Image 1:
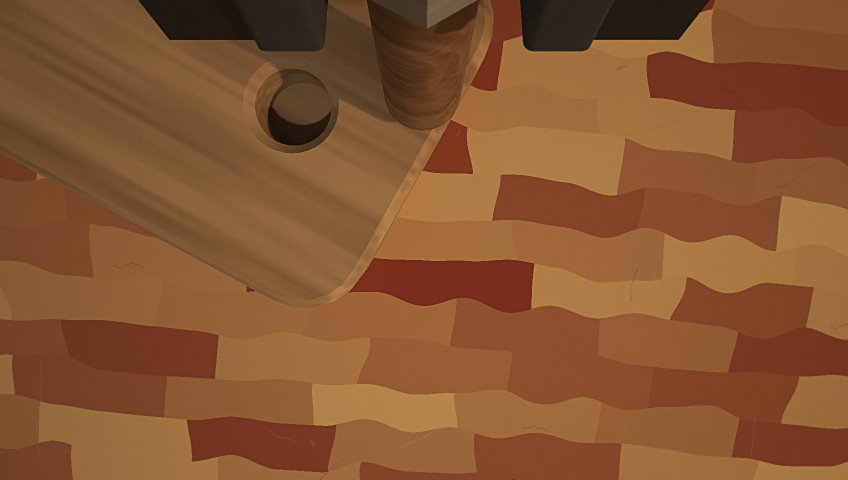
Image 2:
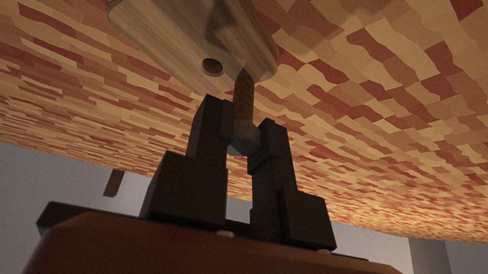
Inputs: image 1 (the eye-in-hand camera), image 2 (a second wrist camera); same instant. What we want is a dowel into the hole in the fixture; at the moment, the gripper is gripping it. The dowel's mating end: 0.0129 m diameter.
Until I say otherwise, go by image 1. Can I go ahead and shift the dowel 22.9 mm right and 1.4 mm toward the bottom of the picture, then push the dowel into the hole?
No. That move goes the wrong way. Swing the dowel's rear end 11° toward the bottom of the picture, pivoting on its tip. Shift the dowel 22.9 mm left and 1.4 mm toward the bottom of the picture. Then guide it straight in.

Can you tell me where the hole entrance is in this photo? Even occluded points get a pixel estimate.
(291, 105)

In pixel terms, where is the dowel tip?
(422, 96)

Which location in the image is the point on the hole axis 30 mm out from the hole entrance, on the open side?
(219, 43)

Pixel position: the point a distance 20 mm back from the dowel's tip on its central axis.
(422, 29)

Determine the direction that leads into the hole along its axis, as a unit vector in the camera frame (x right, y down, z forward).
[-0.03, -0.07, 1.00]

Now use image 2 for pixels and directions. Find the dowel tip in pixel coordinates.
(244, 83)

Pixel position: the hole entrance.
(211, 68)

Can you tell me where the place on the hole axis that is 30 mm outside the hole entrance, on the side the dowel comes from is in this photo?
(201, 109)

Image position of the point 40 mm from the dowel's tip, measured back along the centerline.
(240, 133)

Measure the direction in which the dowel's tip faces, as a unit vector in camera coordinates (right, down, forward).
[0.06, -0.82, 0.56]

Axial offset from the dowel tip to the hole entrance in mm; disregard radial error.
1.2 mm

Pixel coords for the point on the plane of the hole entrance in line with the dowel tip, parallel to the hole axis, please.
(245, 81)

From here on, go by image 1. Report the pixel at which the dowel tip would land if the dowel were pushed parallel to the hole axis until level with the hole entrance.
(422, 98)

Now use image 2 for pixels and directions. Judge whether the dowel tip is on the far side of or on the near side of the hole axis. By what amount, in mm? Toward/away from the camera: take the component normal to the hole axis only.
far side, 5.4 mm

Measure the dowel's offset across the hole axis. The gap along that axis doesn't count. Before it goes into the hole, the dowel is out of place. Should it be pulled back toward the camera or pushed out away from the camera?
Pulled back
